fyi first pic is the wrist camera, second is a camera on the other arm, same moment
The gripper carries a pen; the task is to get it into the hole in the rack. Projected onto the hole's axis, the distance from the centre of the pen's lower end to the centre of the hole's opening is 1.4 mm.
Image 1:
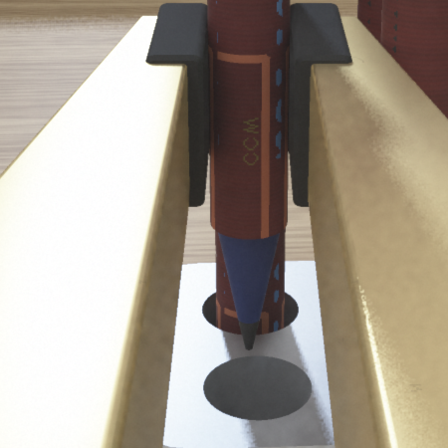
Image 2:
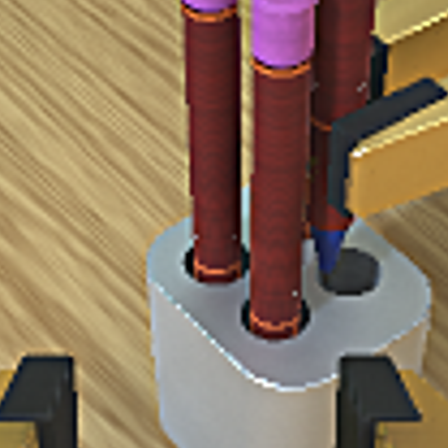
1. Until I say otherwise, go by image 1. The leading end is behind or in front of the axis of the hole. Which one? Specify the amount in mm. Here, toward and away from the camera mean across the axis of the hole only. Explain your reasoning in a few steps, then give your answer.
Image 1: leading end at (248, 348), hole at (257, 386)
Image 2: leading end at (325, 284), hole at (347, 271)
Let g be the gap along the axis, d the offset away from image 1's camera, and s the offset to the right in image 1
s ≈ -1.1 mm
In image 1 it looks 5.0 mm out along the axis: 0.82 g + 0.57 d = 5.0
In image 2 it looks -2.8 mm out along the axis: 0.71 g - 0.47 d + 0.53 s = -2.8
Solving: g = 1.4 mm, d = 6.8 mm
Answer: 6.8 mm behind
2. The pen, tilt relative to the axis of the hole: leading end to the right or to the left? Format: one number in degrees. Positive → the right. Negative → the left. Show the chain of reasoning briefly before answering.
Leading end at (248, 348)
30 mm back along its center line: (248, 142)
If it were straight, that would be at (248, 142)
The difference has a component of 0.0 px to the right
At about 7.99 px/mm, that's 0.0 / 7.99 = 0.0 mm
Its upper end leans asin(0.0 / 30) = 0° that way
Answer: 0
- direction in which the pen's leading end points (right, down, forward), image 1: [0.00, 0.94, 0.34]
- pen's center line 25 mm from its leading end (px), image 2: (331, 188)
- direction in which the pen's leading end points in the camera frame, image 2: [0.03, 0.60, 0.80]
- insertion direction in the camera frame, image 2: [0.03, 0.60, 0.80]
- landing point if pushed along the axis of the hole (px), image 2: (324, 288)
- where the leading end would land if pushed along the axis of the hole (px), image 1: (248, 356)
